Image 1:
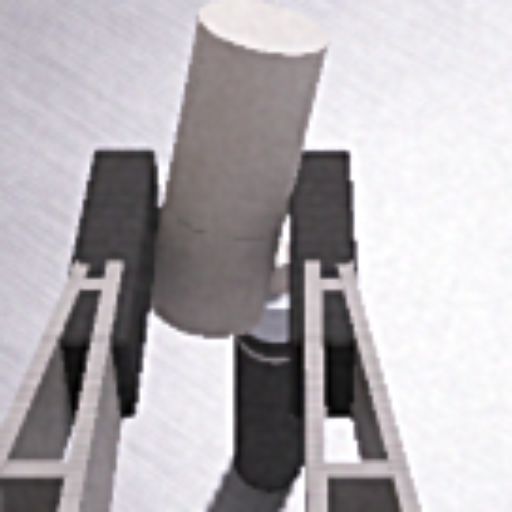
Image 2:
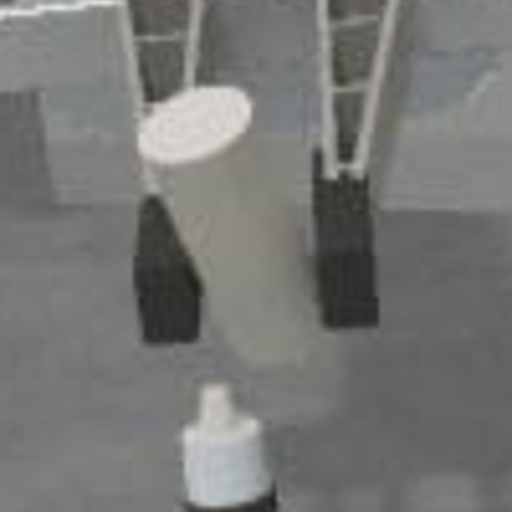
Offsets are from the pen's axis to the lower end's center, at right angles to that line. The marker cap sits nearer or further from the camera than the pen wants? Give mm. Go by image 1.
Nearer, 11 mm.
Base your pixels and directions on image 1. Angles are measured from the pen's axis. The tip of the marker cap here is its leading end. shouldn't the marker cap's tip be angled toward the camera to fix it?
no
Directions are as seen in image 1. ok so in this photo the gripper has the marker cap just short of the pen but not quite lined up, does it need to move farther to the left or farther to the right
farther to the right
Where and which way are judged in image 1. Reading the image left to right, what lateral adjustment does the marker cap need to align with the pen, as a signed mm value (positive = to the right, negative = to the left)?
+11 mm
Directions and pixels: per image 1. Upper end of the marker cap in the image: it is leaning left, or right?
right
